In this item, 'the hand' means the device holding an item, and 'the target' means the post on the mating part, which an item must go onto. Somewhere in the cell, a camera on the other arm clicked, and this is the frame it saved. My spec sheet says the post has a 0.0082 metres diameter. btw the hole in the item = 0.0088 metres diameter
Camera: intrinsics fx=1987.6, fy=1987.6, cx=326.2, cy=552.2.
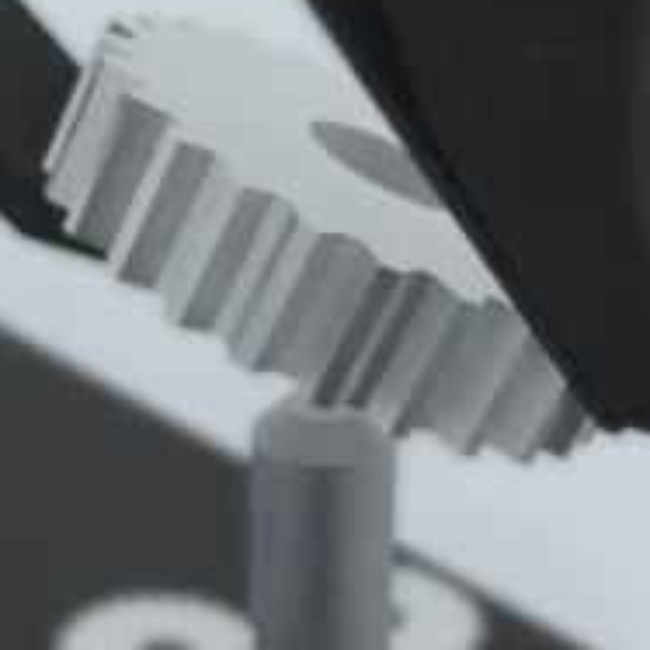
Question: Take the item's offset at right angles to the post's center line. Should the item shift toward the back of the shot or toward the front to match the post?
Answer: Toward the back

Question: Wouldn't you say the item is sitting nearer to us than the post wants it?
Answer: Yes

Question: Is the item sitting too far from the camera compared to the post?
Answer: No

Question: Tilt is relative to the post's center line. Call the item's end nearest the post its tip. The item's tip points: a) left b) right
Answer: a

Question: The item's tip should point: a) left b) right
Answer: b

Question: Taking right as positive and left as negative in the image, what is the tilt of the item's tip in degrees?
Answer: -25°

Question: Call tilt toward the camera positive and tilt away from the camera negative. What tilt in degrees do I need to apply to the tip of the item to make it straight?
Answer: -3°

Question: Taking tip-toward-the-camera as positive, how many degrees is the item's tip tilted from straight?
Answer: 3 degrees
